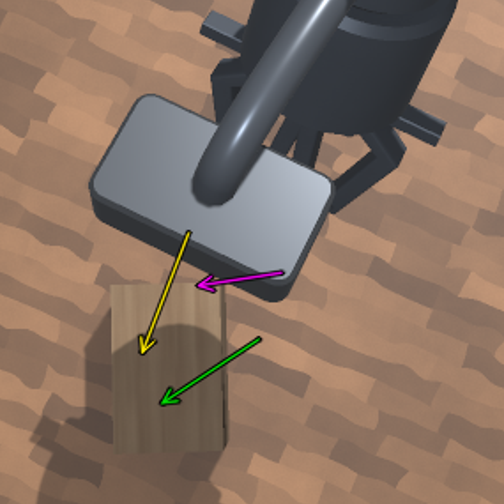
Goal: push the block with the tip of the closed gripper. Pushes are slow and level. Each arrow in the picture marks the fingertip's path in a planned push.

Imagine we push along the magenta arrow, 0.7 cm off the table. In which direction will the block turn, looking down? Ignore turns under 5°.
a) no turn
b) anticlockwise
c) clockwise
b
